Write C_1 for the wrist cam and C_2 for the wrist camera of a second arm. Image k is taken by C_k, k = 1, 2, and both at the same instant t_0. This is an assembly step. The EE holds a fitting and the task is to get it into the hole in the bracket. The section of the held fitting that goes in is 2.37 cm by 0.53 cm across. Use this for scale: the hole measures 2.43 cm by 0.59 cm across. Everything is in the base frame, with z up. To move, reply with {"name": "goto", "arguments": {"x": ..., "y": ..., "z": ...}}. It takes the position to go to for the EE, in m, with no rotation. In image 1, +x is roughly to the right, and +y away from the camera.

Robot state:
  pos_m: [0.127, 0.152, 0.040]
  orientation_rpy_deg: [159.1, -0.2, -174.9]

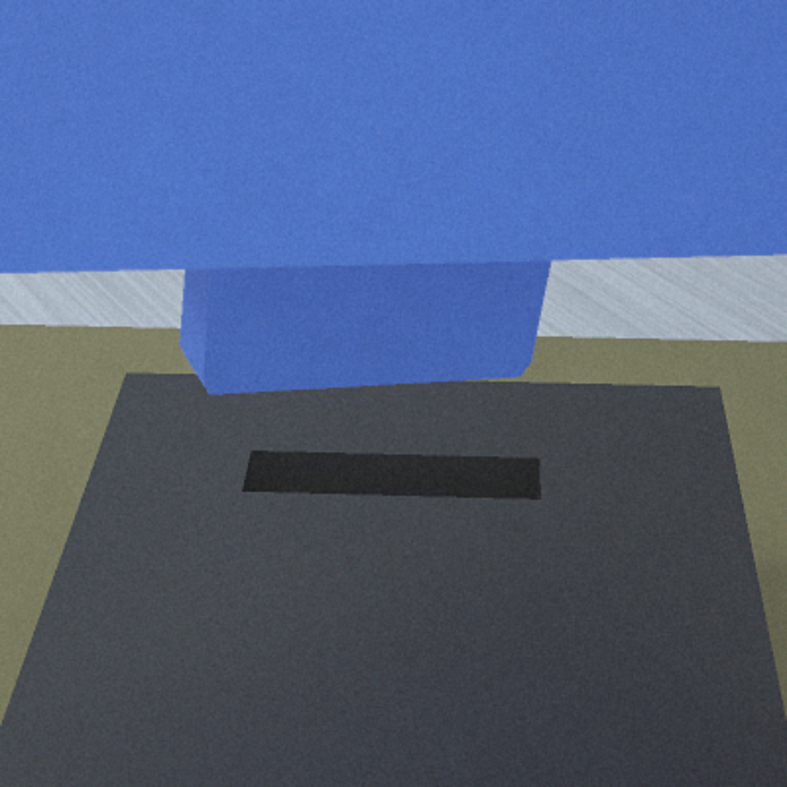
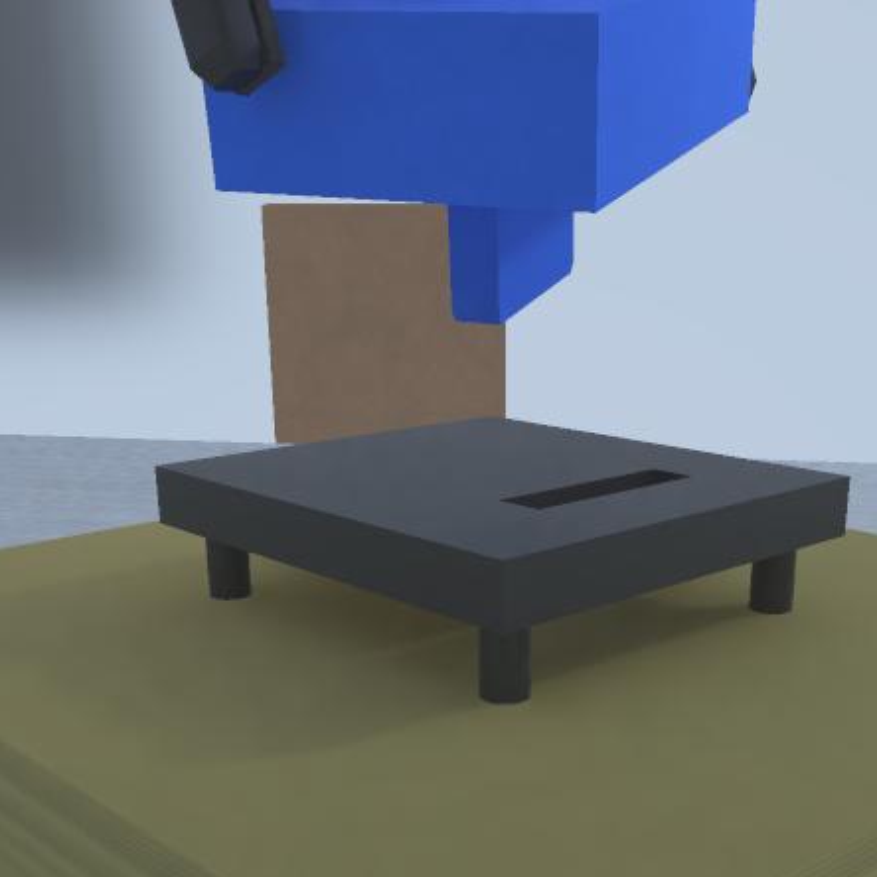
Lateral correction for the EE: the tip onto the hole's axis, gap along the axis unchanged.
{"name": "goto", "arguments": {"x": 0.128, "y": 0.167, "z": 0.040}}
